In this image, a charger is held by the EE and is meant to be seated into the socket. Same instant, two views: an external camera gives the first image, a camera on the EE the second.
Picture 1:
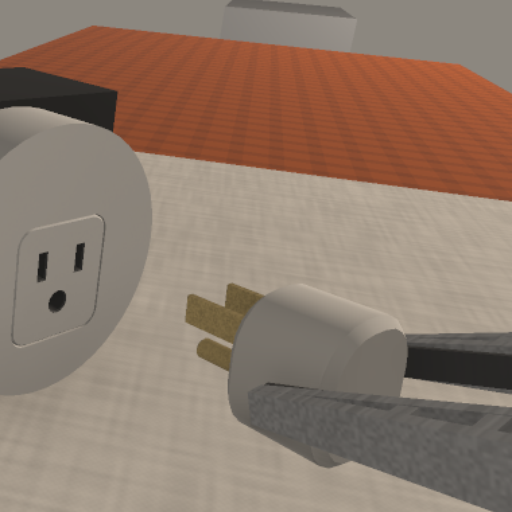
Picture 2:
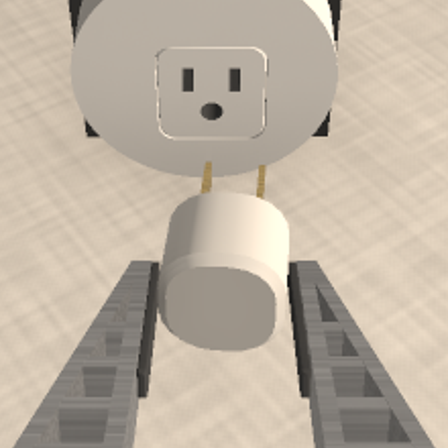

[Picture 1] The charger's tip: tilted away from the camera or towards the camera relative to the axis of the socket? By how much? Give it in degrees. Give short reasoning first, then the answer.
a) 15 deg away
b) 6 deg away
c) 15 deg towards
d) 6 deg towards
If it were straight, the charger would be seen about 60° from end-on
It's seen about 54° from end-on
Its rear end leans 60 - 54 = 6° towards the camera, so its tip points away from the camera
Final answer: b
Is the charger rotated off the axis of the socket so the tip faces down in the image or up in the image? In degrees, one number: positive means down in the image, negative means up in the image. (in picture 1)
1
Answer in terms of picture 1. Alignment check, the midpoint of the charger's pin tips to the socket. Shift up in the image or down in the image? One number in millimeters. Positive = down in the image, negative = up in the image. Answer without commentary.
6.5
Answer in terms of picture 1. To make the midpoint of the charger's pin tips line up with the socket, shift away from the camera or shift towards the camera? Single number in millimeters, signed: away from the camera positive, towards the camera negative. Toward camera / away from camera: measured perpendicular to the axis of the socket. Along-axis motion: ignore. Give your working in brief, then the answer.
Picture 1: tip at (205, 323), socket at (59, 280)
Picture 2: tip at (235, 188), socket at (211, 94)
Let g be the gap along the axis, d the offset away from picture 1's camera, and s the offset downward in picture 1
s ≈ -6.5 mm
In picture 1 it looks 33.0 mm out along the axis: 0.76 g + 0.65 d + 0.01 s = 33.0
In picture 2 it looks 6.0 mm across the axis (right is positive): 0.87 d - 0.49 s = 6.0
Solving: g = 40.7 mm, d = 3.2 mm
Final answer: -3.2
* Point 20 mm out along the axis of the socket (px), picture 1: (116, 310)
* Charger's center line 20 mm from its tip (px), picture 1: (280, 356)
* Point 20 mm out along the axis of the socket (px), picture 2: (210, 143)
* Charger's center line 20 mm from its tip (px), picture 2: (228, 246)
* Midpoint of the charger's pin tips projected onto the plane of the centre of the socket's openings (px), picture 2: (234, 83)
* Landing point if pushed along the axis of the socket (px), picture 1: (78, 261)
